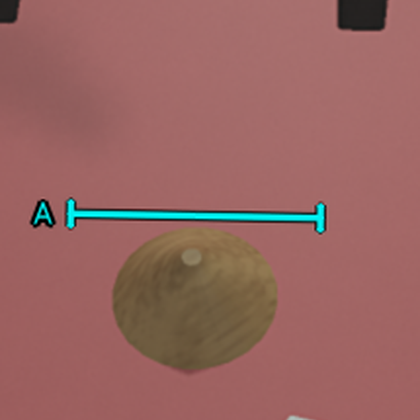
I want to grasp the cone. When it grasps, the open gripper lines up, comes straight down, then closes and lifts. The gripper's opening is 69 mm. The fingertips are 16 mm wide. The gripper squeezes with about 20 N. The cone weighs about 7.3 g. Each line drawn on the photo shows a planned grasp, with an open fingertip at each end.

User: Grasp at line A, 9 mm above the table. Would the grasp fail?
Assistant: Yes.
